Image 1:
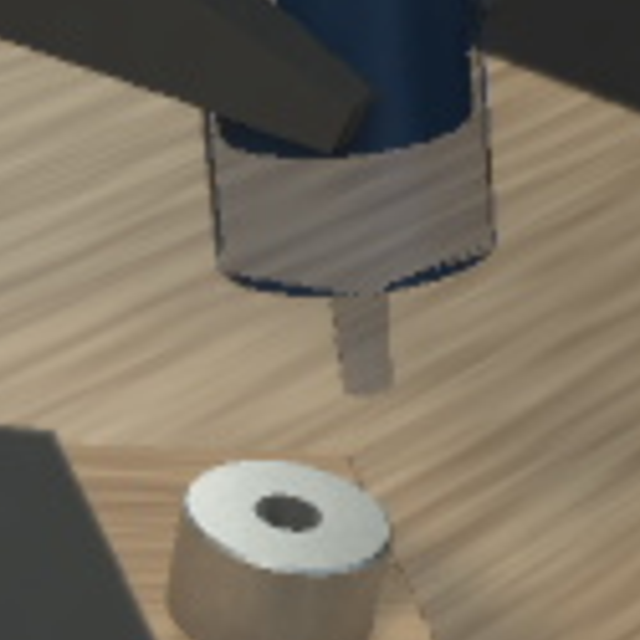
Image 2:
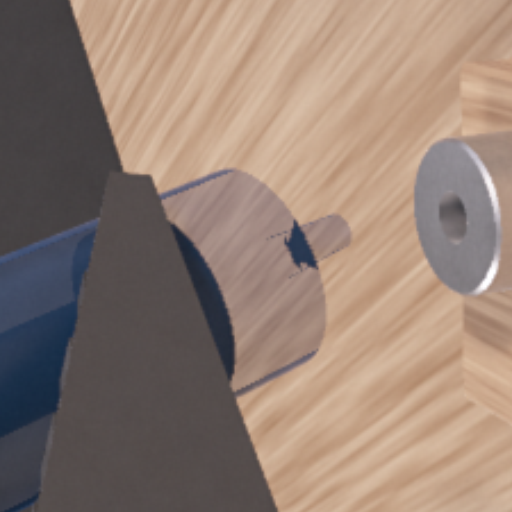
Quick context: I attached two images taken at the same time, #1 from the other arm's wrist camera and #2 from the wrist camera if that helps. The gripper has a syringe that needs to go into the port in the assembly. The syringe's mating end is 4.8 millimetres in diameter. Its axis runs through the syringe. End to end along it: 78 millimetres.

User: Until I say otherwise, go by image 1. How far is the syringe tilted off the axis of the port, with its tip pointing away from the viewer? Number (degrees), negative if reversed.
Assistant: -6

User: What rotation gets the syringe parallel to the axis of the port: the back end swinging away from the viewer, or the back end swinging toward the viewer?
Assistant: Toward

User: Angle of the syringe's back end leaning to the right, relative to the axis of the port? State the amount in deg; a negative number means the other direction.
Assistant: -16

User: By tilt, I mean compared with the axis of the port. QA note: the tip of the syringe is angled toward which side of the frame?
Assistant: Right

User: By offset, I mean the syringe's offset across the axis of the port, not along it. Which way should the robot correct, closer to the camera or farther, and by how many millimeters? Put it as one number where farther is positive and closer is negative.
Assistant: -2.6 mm
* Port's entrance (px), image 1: [288, 512]
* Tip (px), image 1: [367, 387]
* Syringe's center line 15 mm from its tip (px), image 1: [352, 209]
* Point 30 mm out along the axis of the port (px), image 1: [355, 180]
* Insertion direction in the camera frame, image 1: [-0.15, 0.84, 0.53]
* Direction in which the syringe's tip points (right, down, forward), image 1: [0.11, 0.90, 0.41]
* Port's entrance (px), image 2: [452, 217]
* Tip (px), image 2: [339, 230]
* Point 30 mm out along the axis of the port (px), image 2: [197, 253]
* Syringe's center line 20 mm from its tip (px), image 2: [192, 297]
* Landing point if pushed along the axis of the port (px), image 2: [430, 217]
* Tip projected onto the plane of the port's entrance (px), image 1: [341, 508]

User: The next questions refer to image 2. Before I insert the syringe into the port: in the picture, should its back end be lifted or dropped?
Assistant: Lifted

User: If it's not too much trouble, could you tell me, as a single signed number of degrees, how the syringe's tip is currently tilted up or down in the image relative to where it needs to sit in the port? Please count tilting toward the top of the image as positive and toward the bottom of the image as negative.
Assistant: +13°
